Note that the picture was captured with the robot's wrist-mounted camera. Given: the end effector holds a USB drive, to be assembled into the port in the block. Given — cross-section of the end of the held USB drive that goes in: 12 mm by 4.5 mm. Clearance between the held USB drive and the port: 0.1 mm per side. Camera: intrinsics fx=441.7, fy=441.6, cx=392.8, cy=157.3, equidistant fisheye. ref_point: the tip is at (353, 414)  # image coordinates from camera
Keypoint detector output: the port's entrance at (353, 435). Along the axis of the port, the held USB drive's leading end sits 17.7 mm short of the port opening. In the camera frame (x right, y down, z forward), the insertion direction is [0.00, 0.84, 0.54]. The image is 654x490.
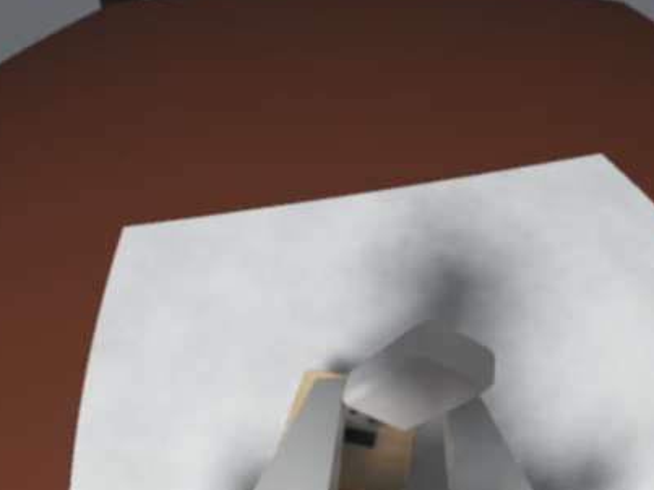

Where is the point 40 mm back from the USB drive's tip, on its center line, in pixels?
(457, 355)
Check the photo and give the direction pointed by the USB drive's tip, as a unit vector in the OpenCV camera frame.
[-0.54, 0.67, 0.51]
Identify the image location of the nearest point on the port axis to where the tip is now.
(348, 411)
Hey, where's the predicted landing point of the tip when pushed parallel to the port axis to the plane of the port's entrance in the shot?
(358, 438)
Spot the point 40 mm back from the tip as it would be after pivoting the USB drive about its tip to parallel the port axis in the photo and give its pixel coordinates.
(337, 325)
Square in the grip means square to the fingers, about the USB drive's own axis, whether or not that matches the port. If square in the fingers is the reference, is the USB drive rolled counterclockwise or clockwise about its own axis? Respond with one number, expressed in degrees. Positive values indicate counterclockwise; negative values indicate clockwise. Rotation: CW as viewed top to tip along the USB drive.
-13
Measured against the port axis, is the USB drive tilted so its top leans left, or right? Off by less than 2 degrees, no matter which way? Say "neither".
right
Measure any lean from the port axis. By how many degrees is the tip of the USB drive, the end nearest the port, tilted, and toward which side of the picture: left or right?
31° to the left
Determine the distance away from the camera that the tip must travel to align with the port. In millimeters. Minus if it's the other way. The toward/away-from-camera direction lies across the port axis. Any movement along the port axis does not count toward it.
1.1
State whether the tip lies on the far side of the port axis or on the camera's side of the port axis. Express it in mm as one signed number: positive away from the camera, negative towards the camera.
-1.1
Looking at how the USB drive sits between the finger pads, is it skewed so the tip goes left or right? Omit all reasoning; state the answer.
left
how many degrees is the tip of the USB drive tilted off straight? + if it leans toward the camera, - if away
-12°
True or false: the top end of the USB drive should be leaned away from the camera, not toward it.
True
